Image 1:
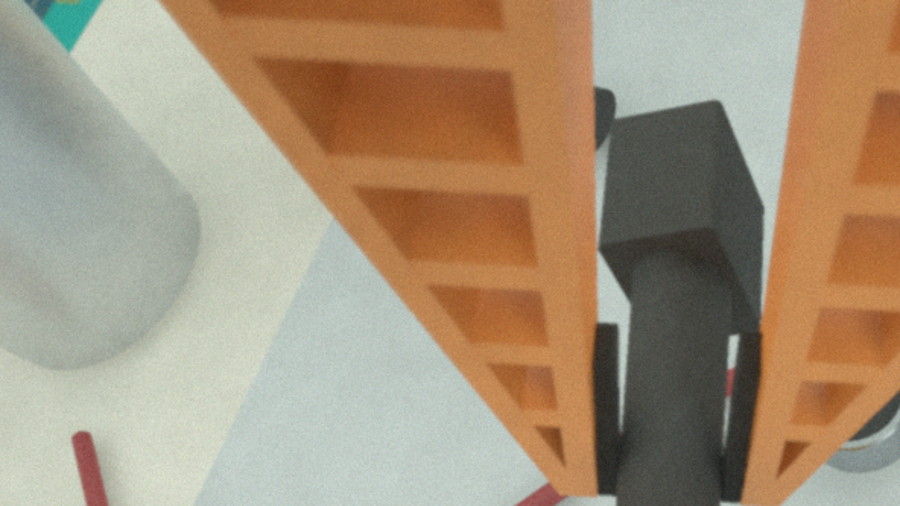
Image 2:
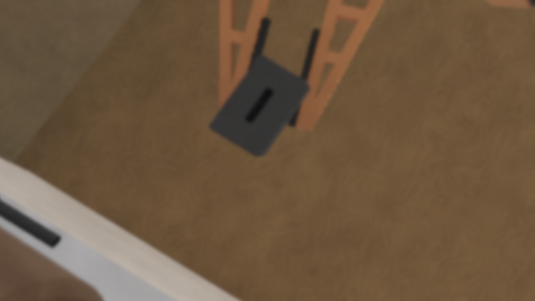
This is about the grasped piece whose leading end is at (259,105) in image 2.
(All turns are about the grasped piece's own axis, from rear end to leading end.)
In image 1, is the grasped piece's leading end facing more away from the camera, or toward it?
Away
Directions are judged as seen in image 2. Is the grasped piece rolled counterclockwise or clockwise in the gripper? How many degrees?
20° clockwise
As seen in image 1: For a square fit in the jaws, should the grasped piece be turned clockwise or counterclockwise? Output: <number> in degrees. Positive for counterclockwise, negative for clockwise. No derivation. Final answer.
-20
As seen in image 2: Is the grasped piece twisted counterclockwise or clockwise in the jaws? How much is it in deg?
20° clockwise
